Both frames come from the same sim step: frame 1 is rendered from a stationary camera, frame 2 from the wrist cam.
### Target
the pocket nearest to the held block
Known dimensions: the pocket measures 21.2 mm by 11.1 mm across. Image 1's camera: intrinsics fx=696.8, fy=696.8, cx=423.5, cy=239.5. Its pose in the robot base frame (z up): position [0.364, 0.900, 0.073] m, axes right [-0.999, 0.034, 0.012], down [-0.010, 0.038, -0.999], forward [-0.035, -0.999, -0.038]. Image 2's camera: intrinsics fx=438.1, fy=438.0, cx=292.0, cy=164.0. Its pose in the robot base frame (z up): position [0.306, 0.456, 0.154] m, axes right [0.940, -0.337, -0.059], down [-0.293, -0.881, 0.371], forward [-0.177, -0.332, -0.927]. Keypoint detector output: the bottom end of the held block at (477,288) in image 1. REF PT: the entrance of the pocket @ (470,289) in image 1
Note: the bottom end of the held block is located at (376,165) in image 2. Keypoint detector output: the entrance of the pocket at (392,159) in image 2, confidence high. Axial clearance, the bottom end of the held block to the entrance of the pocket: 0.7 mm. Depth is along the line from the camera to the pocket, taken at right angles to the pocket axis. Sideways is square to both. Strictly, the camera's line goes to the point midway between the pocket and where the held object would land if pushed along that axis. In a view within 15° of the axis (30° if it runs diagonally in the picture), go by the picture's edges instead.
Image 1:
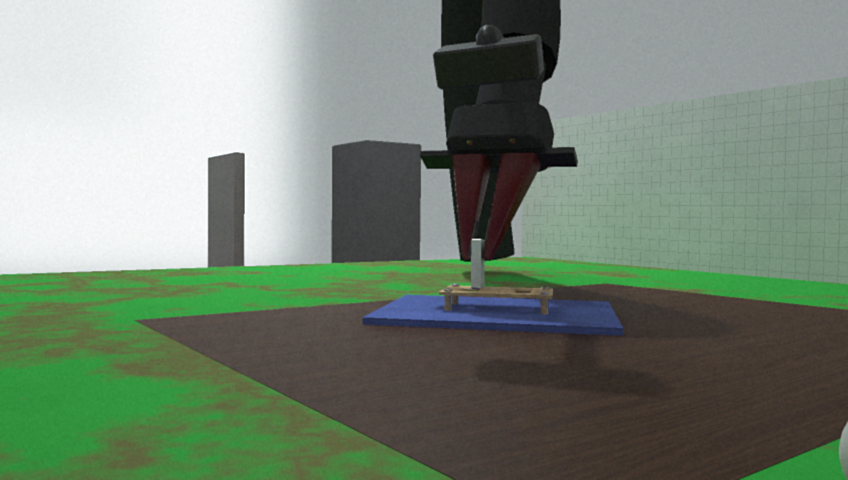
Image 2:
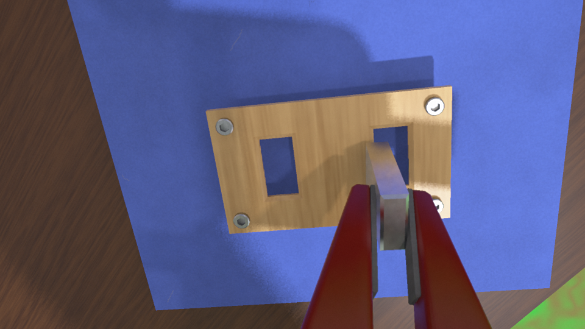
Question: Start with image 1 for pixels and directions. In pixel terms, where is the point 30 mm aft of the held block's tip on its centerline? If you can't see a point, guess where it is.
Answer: (478,247)
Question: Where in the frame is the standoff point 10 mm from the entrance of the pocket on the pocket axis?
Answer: (470,275)
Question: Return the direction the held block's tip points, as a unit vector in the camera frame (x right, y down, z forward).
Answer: [-0.01, 1.00, -0.03]
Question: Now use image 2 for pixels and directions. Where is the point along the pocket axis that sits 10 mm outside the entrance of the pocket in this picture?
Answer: (397,170)
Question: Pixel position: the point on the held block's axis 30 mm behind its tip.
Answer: (391,213)
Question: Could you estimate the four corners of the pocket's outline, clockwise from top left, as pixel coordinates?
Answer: (373,129), (408,126), (409,186), (376,189)
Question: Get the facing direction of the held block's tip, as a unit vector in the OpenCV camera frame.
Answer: [0.04, -0.43, 0.90]
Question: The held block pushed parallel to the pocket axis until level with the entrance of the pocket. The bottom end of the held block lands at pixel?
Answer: (376,164)
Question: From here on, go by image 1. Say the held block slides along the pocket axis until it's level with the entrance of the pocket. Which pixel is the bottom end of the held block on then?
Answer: (477,289)
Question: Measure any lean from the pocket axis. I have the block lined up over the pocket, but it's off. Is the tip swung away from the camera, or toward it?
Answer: Toward the camera.
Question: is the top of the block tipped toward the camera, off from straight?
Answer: no
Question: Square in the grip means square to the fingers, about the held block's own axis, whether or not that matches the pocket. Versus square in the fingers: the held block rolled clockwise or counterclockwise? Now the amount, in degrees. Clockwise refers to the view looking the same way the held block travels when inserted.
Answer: Counterclockwise, 9°
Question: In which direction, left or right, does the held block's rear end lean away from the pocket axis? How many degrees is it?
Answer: 0°
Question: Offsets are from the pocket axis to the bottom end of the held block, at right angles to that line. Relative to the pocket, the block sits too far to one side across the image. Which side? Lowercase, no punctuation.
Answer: right
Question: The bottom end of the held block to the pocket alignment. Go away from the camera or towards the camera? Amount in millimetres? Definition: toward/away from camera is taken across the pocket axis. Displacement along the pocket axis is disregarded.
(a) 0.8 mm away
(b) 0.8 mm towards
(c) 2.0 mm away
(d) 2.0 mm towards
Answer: b
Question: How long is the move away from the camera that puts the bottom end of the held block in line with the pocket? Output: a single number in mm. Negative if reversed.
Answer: -0.8
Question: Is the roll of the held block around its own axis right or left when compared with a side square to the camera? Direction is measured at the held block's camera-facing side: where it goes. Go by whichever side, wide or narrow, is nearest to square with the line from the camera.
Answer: Left
